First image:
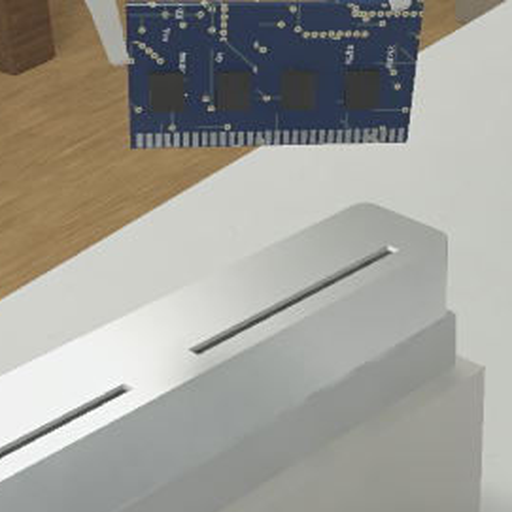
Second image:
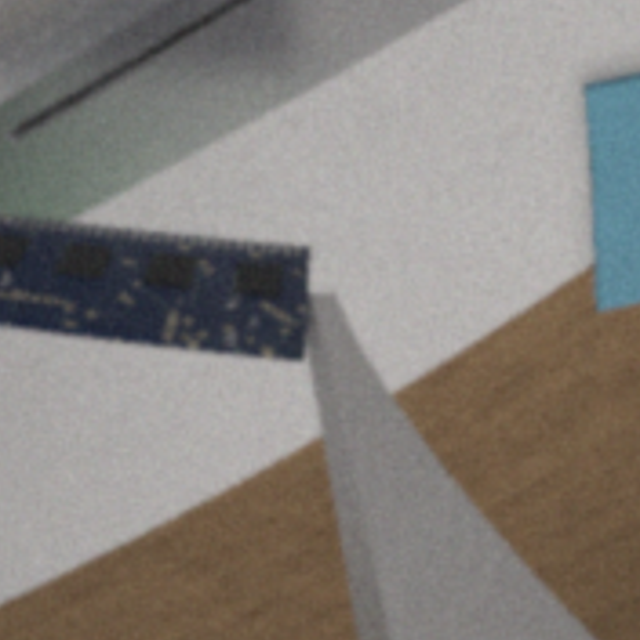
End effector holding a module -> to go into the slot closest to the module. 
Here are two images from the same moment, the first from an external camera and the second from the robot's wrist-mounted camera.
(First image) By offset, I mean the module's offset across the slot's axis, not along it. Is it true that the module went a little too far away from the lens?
Yes
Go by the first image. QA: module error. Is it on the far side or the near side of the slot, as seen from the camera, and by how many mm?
Far side, 17 mm
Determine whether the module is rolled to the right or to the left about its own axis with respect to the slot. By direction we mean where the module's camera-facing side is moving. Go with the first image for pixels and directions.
left
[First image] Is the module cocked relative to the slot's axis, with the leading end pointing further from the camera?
yes
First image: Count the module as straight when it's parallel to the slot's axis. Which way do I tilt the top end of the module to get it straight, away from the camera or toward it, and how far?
Away from the camera, 10.6 degrees
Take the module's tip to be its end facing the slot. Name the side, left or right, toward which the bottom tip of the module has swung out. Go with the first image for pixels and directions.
left
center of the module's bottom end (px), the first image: (271,144)
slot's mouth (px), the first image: (298,297)
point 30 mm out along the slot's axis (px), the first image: (292,175)
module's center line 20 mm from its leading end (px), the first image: (274,65)
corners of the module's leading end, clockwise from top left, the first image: (135,145), (401,139), (402,143), (135,149)
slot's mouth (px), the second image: (136,63)
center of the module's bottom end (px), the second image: (131,232)
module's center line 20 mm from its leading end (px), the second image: (110,286)
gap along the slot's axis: 0.030 m
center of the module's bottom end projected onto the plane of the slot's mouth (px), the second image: (147,141)
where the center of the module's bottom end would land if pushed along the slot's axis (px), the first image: (277,261)
